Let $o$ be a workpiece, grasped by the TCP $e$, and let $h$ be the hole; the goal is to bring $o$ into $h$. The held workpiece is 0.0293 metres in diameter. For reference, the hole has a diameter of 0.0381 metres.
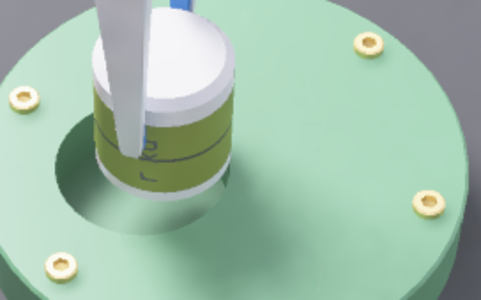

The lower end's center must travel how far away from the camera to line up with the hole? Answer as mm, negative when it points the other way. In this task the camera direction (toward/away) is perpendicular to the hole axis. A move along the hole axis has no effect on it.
-1.6
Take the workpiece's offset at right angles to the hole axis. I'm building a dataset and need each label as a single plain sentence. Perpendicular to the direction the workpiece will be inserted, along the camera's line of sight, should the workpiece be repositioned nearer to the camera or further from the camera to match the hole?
It should be repositioned nearer to the camera.
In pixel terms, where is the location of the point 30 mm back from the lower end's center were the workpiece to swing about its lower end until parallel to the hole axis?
(162, 60)
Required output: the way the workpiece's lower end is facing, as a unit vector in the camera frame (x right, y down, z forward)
[-0.03, 0.63, 0.78]
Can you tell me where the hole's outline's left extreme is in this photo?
(54, 167)
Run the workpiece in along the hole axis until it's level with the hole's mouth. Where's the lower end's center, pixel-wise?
(163, 159)
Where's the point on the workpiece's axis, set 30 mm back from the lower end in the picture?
(164, 59)
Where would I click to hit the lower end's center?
(163, 154)
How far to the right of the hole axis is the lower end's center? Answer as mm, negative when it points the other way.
4.6
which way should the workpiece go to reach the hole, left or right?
left
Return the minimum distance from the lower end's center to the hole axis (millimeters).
4.9 mm
